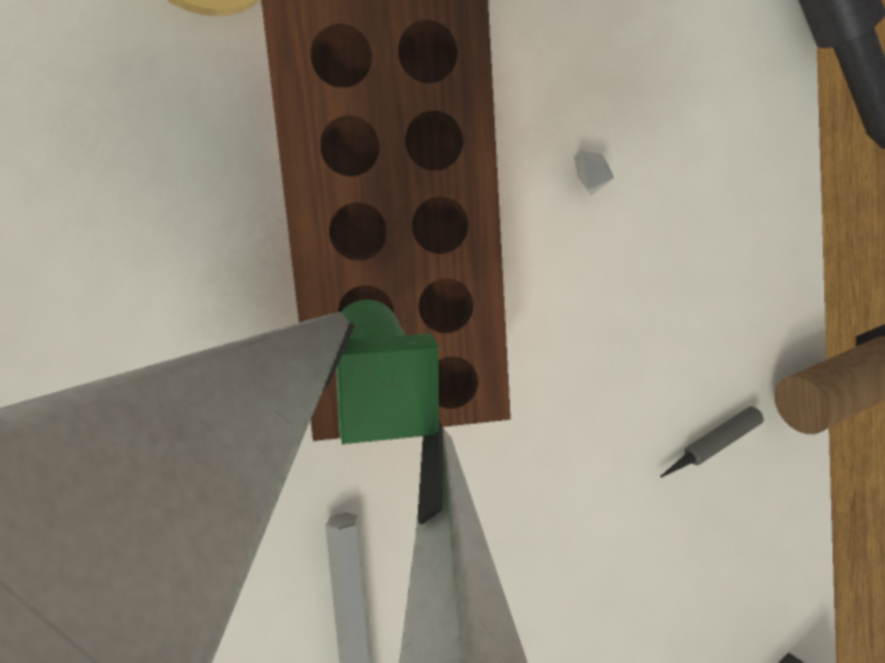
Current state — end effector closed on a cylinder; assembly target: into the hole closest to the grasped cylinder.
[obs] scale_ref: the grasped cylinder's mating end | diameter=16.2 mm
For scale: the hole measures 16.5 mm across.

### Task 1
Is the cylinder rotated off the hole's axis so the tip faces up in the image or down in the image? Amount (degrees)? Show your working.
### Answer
Tip at (366, 331)
30 mm back along its center line: (382, 375)
If it were straight, that would be at (367, 358)
The difference has a component of 18.4 px down in the image
At about 4.7 px/mm, that's 18.4 / 4.7 = 3.9 mm
Its tail end leans asin(3.9 / 30) = 7° that way, so its tip points up in the image
Answer: 7 degrees up
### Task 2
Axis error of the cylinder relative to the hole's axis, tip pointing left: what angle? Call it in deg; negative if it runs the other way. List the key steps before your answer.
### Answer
Tip at (366, 331)
30 mm back along its center line: (382, 375)
If it were straight, that would be at (367, 358)
The difference has a component of 15.2 px right
At about 4.87 px/mm, that's 15.2 / 4.87 = 3.1 mm
Its tail end leans asin(3.1 / 30) = 6° that way, so its tip points left
Answer: +6
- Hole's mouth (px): (365, 313)
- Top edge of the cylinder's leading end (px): (366, 299)
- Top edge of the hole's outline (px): (365, 285)
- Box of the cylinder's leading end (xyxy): [333, 300, 398, 361]
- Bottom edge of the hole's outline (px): (366, 340)
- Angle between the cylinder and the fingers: 13 degrees
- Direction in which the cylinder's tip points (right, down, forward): [-0.22, -0.31, 0.92]
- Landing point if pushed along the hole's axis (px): (366, 313)
